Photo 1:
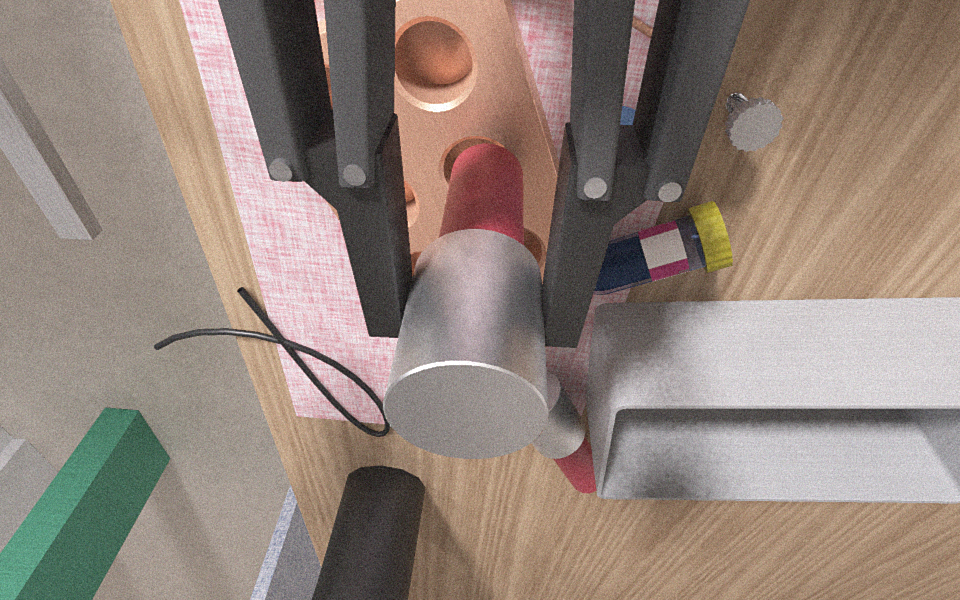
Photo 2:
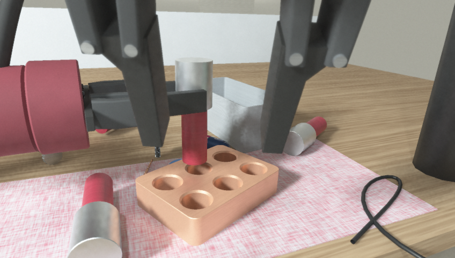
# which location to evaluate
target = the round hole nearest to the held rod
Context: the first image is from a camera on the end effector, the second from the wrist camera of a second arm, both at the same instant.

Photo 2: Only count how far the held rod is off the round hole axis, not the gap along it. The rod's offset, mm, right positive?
-4.8 mm
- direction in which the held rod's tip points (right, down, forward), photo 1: [0.04, -0.68, 0.73]
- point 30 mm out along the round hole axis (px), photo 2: (198, 143)
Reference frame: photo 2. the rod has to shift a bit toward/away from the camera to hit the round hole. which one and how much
toward, 3.0 mm
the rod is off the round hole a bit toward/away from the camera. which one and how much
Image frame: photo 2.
away, 3.0 mm
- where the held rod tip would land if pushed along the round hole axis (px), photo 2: (194, 166)
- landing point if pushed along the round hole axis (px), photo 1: (488, 166)
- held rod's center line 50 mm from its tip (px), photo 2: (194, 118)
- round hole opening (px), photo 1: (477, 173)
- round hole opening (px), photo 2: (198, 167)
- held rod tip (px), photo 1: (487, 177)
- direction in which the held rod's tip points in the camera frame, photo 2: [-0.02, 0.94, 0.35]
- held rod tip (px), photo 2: (194, 159)
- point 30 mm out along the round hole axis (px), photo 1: (472, 213)
